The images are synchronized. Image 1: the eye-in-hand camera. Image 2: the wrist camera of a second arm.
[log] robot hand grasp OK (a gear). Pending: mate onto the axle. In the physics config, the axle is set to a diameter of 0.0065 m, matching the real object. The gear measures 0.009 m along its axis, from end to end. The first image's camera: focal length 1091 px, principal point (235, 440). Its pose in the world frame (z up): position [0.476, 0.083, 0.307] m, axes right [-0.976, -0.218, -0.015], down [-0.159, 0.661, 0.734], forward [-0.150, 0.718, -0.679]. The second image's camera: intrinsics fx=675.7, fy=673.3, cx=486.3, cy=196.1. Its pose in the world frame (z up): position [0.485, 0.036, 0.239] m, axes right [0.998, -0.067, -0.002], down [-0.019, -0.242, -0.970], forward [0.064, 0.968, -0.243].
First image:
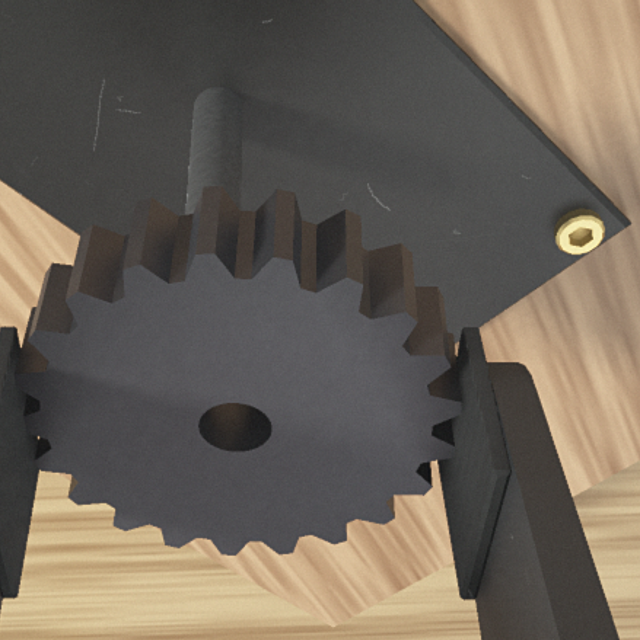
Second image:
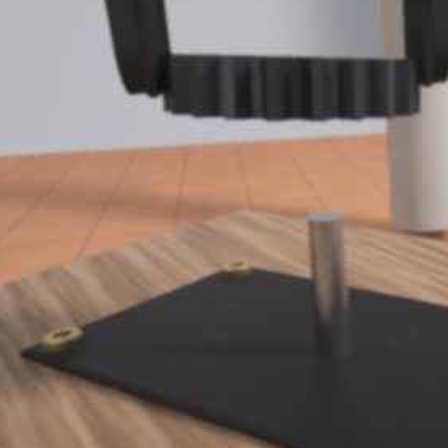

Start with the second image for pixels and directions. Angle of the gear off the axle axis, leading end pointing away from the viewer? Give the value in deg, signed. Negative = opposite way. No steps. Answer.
-2

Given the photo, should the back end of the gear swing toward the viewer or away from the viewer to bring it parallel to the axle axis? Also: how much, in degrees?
2° toward

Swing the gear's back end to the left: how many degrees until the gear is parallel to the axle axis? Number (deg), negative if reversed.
2

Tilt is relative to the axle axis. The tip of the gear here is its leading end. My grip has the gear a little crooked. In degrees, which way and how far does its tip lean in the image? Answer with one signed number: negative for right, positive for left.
2°

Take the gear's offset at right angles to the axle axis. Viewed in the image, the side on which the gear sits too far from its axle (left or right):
Left

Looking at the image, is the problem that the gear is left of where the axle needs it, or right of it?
It's left of it.

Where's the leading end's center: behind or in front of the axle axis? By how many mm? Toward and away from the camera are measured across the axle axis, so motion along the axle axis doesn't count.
1.1 mm behind

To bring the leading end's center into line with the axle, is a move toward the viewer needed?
Yes
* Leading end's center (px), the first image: (240, 360)
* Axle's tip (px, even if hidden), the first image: (212, 234)
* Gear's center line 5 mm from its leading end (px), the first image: (237, 395)
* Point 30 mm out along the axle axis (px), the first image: (202, 424)
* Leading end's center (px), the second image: (298, 109)
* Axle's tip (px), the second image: (325, 216)
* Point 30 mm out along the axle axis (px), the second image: (314, 51)
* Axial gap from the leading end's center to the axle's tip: 19.7 mm
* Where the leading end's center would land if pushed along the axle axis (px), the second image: (305, 216)
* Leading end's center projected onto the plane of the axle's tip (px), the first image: (242, 243)

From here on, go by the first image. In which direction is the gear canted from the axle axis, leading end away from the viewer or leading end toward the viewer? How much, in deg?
2° toward

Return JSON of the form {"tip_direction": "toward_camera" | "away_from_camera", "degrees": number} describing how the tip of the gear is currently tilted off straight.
{"tip_direction": "toward_camera", "degrees": 2}
